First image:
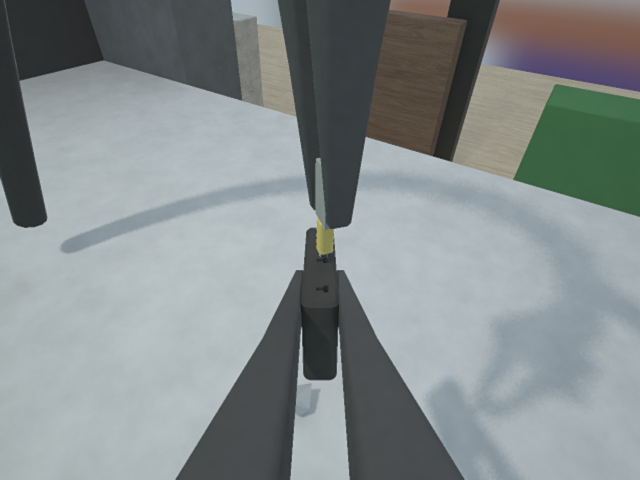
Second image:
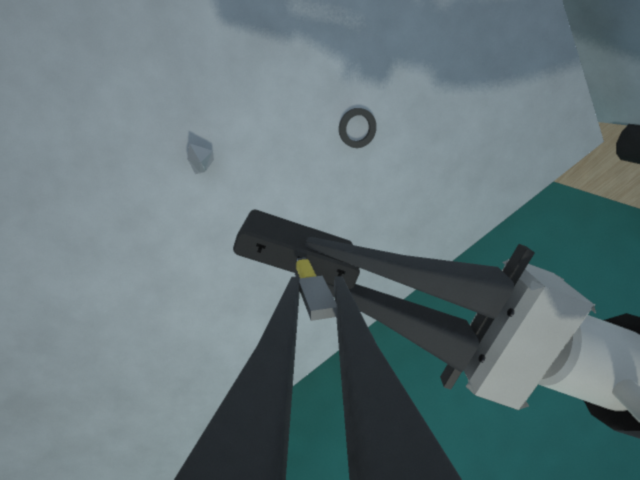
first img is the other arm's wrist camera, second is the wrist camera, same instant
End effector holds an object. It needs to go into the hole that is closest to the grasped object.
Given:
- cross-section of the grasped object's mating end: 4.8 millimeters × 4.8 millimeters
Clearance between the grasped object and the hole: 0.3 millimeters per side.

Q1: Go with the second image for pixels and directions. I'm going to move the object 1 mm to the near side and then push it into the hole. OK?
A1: No. That move goes the wrong way. Swing the object's back end 14° left and 3° to the near side, pivoting on its tip. Roll it 20° clockwise, as seen from its back end. Shift the object 1 mm to the far side. Then guide it straight in.
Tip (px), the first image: (324, 255)
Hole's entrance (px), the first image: (322, 260)
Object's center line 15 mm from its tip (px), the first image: (325, 232)
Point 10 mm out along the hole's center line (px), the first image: (322, 242)
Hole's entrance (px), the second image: (300, 261)
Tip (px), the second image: (301, 261)
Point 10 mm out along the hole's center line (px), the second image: (300, 268)
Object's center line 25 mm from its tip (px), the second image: (311, 284)
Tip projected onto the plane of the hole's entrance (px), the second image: (301, 259)
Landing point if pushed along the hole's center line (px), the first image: (324, 260)
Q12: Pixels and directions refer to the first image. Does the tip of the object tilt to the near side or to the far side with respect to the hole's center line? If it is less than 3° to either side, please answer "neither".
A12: Far side
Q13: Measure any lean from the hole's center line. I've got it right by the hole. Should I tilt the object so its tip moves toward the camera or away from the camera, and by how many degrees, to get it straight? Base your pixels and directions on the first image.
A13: Tip toward the camera, 14°
